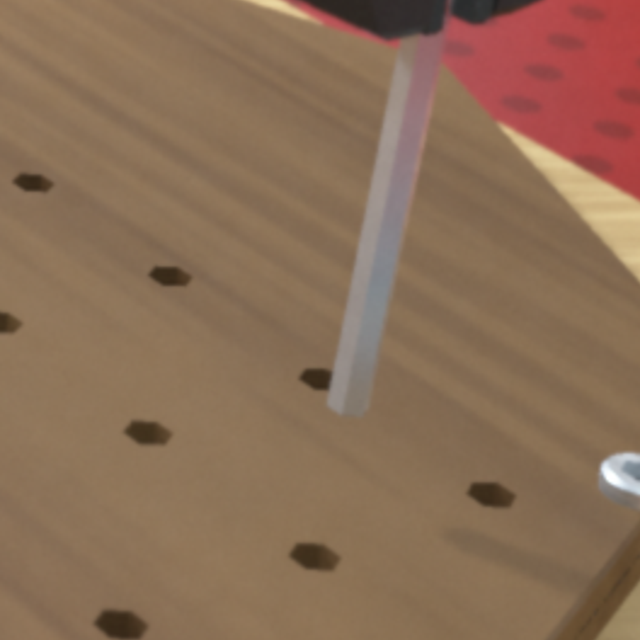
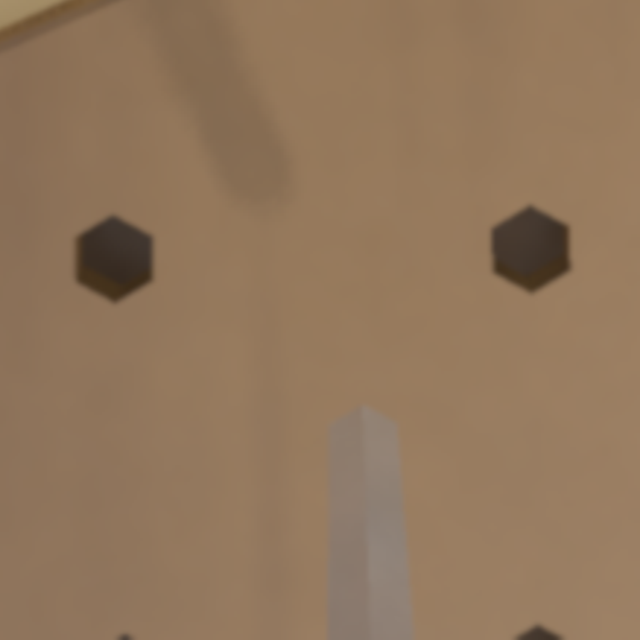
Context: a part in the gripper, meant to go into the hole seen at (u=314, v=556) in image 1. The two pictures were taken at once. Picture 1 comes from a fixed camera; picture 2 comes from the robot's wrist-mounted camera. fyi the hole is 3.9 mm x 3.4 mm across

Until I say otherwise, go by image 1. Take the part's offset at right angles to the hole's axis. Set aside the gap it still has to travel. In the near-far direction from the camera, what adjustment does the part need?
Move it nearer the camera.
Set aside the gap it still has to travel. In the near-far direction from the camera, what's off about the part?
It's too far from the camera.
